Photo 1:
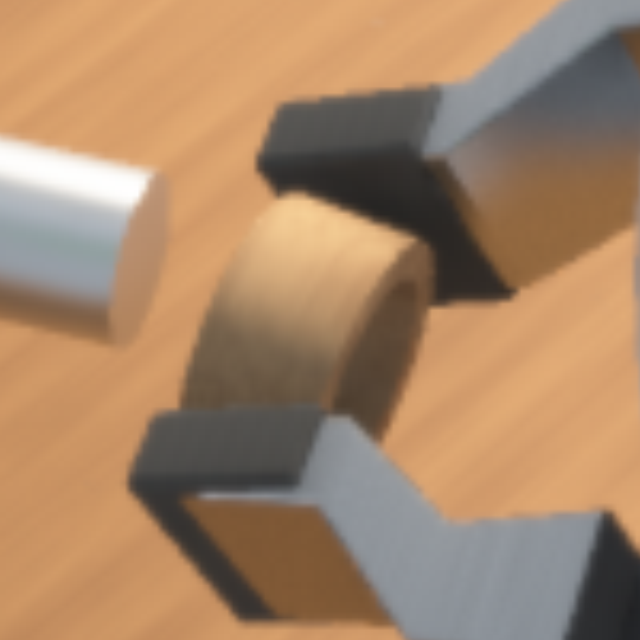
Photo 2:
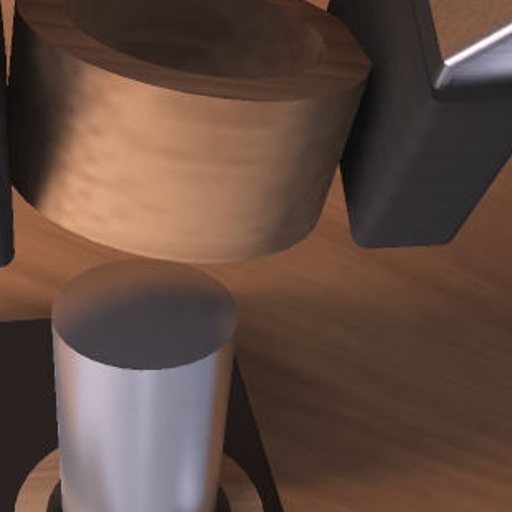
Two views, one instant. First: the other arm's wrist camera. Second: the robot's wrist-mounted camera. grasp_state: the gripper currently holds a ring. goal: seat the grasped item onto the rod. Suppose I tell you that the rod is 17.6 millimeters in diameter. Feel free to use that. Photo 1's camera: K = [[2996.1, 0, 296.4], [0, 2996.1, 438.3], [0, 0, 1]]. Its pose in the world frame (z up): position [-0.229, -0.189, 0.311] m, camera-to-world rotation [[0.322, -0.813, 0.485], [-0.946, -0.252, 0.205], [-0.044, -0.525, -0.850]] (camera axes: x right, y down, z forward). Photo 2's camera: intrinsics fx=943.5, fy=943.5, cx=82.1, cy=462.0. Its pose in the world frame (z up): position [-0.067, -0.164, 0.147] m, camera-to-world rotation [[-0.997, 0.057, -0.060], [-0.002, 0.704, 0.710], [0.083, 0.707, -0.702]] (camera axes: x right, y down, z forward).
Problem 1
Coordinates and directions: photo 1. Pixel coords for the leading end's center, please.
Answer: [245, 333]

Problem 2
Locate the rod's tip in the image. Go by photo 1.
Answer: [141, 261]

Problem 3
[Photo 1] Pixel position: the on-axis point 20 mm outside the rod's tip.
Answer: [338, 307]

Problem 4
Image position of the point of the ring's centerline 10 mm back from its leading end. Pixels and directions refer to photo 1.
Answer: [337, 369]

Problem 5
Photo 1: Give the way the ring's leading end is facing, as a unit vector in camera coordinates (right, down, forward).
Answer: [-0.89, -0.36, 0.26]

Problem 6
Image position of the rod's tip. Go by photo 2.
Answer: [144, 310]

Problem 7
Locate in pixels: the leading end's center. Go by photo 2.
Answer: [162, 176]

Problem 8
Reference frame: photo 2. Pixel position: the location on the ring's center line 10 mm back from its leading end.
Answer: [185, 65]

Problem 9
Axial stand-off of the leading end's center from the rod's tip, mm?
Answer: 10.9 mm

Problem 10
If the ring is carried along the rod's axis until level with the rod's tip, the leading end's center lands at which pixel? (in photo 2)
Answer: [158, 277]

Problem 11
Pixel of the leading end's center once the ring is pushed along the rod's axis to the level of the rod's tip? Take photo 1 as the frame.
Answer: [139, 308]

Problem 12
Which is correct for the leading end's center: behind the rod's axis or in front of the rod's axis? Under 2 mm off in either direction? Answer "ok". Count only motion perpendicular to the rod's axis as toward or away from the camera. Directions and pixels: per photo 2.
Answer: behind

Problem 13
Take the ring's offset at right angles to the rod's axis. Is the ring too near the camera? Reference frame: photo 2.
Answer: No

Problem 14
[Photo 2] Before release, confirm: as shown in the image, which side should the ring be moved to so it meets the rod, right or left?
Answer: Left

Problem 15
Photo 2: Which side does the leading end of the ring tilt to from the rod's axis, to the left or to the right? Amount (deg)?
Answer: 9° left

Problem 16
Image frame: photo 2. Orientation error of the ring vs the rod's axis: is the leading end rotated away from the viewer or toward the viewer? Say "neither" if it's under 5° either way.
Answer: neither

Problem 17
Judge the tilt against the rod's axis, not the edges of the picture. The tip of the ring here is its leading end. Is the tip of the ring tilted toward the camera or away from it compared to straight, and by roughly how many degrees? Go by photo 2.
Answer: Toward the camera, 2°

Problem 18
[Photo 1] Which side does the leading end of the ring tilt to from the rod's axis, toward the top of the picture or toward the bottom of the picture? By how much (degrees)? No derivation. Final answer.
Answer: 8° up

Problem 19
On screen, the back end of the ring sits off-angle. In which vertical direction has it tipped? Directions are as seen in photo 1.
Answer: Down

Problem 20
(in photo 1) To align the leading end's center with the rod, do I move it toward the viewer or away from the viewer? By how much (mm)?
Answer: 3.3 mm toward

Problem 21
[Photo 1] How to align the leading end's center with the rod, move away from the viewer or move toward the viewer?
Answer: toward
